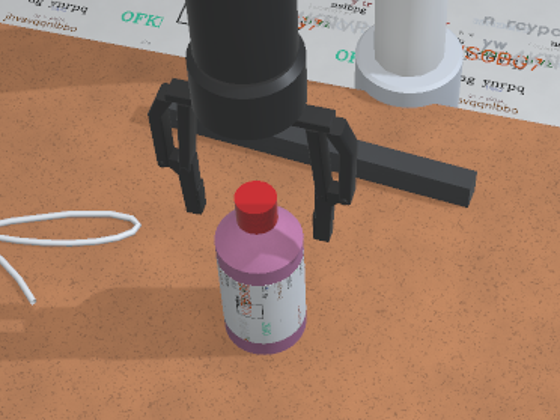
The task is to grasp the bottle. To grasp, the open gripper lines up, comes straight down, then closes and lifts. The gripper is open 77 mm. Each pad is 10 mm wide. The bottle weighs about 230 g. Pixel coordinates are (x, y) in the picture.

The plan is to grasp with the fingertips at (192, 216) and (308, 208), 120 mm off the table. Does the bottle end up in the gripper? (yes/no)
yes
